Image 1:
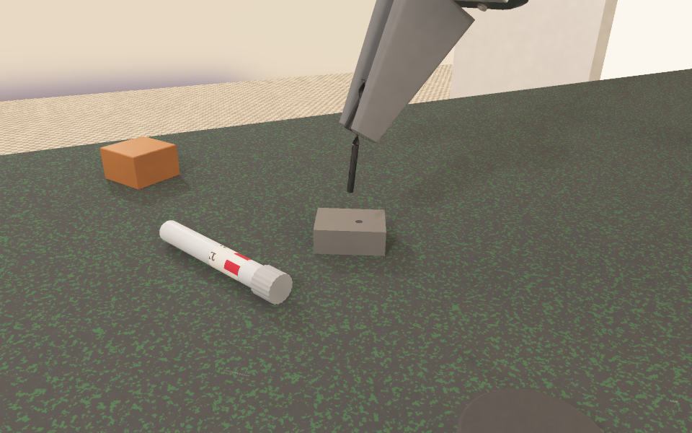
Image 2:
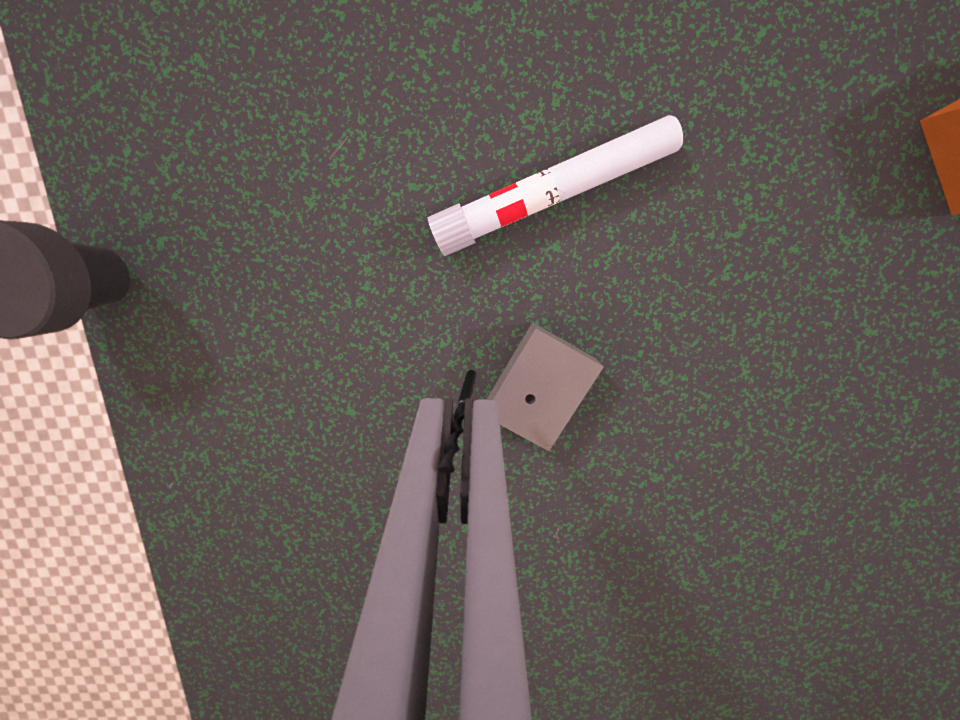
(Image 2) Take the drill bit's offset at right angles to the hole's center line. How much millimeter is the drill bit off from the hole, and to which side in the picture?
21 mm to the left
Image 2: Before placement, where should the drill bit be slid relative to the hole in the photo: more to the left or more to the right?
It should be slid more to the right.
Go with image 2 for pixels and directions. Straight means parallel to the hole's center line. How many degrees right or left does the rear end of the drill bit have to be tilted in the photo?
3° right.
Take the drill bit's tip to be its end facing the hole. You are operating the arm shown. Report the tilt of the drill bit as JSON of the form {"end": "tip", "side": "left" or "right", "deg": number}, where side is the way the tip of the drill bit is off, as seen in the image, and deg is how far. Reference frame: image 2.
{"end": "tip", "side": "right", "deg": 3}
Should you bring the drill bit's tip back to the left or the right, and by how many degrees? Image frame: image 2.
The left, 3°
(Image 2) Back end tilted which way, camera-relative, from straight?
Away from the camera.
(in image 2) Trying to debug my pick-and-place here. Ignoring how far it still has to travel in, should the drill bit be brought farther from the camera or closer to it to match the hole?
Farther
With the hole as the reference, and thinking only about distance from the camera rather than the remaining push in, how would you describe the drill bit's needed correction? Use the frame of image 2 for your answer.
Further from the camera
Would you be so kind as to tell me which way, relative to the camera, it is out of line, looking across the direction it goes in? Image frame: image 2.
Toward the camera
